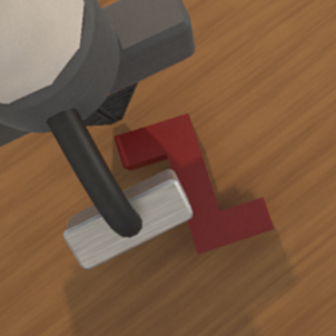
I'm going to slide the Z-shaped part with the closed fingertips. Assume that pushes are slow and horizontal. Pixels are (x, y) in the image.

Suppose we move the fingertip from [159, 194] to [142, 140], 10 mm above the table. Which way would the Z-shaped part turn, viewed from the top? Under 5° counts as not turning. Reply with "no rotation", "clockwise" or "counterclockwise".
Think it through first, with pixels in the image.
In the image, it goes mostly up.
The center of mass is at [194, 183].
The push's line passes left of the center of mass.
Pushing up, left of the center of mass, turns it clockwise.
Answer: clockwise
